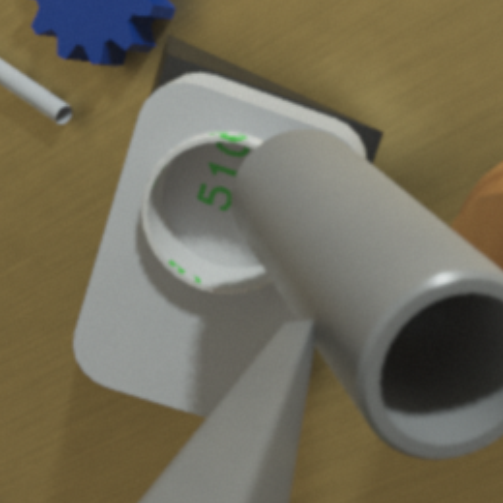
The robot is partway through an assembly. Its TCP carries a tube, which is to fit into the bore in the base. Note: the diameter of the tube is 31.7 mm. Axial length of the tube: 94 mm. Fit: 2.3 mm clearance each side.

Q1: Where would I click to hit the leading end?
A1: [301, 197]
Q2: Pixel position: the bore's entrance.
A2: [224, 216]
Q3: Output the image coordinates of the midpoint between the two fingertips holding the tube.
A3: [426, 322]
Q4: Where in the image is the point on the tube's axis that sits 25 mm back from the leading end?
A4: [332, 231]
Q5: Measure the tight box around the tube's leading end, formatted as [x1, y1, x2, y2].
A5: [231, 129, 368, 263]
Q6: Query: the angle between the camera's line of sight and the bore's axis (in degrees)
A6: 16
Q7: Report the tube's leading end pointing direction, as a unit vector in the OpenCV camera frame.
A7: [-0.40, -0.34, 0.85]
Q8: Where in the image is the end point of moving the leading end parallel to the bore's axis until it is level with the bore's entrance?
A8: [307, 184]
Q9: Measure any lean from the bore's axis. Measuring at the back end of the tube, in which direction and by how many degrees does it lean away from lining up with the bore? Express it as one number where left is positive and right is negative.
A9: -19°
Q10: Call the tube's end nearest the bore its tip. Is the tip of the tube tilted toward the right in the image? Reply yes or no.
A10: no
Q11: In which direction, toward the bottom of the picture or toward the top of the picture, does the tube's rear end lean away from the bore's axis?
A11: down
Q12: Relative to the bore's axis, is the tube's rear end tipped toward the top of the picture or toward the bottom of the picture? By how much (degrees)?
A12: 5° down
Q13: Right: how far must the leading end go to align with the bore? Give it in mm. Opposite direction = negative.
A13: -19.9
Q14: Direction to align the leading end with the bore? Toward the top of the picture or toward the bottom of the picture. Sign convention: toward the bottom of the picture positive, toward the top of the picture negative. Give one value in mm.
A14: 7.4
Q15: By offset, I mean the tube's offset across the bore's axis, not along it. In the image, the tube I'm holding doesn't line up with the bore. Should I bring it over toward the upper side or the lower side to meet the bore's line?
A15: lower
